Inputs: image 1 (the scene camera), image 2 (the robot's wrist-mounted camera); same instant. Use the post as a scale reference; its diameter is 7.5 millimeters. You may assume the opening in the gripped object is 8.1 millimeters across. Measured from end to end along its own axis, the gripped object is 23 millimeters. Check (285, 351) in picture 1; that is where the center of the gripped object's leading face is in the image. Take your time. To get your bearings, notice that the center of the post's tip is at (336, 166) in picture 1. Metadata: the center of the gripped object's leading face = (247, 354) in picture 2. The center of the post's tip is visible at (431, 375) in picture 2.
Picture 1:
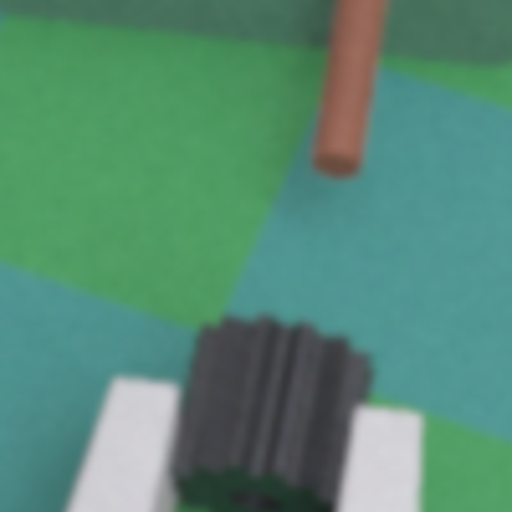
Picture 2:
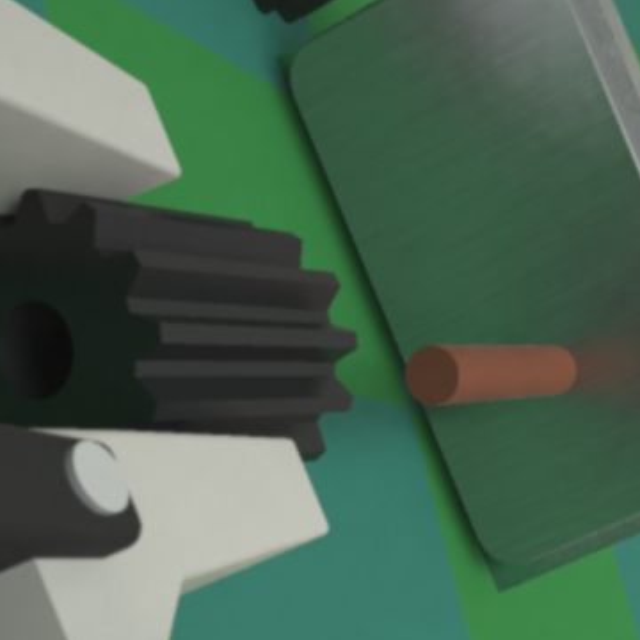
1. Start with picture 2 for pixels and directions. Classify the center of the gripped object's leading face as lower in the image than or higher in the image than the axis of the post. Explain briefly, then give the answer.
Leading end at (247, 354), post at (431, 375)
Gap along the axis ≈ 30.7 mm
Pushed straight on, it lands at (422, 352)
Its miss has a component of 22.8 px toward the top of the picture
Scale that way ≈ 8.11 px/mm
Offset = 22.8 / 8.11 = 2.8 mm
Answer: Higher

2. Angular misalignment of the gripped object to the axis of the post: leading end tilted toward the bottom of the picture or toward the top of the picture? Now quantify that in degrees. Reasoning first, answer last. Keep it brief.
Leading end at (247, 354)
20 mm back along its center line: (65, 351)
If it were straight, that would be at (78, 355)
The difference has a component of 5.1 px toward the top of the picture
At about 12.08 px/mm, that's 5.1 / 12.08 = 0.4 mm
Its back end leans asin(0.4 / 20) = 1° that way, so its leading end points toward the bottom of the picture
Answer: Down, 1 degree

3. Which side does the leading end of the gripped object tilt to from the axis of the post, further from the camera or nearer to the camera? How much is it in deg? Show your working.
Leading end at (247, 354)
20 mm back along its center line: (65, 351)
If it were straight, that would be at (78, 355)
The difference has a component of 13.3 px further from the camera
At about 9.95 px/mm, that's 13.3 / 9.95 = 1.3 mm
Its back end leans asin(1.3 / 20) = 4° that way, so its leading end points nearer to the camera
Answer: Nearer, 4 degrees

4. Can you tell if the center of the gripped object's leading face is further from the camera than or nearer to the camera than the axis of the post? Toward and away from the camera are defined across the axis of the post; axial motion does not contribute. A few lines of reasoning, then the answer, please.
Picture 2: leading end at (247, 354), post at (431, 375)
Picture 1: leading end at (285, 351), post at (336, 166)
Let g be the gap along the axis, d the offset away from picture 2's camera, and s the offset downward in picture 2
s ≈ -2.8 mm
In picture 2 it looks 17.1 mm out along the axis: 0.53 g + 0.85 d + 0.01 s = 17.1
In picture 1 it looks 27.2 mm out along the axis: 0.88 g + 0.45 d + 0.13 s = 27.2
Solving: g = 30.9 mm, d = 0.9 mm
Answer: Further
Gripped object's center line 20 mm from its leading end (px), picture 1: (259, 482)
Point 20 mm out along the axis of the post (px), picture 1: (317, 287)
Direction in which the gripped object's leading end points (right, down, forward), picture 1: [0.18, -0.87, 0.47]
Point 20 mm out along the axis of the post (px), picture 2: (328, 379)
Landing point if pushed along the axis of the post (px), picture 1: (315, 164)

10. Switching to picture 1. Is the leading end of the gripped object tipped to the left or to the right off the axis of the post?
Right

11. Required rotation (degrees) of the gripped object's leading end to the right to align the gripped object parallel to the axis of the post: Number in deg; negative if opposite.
-2
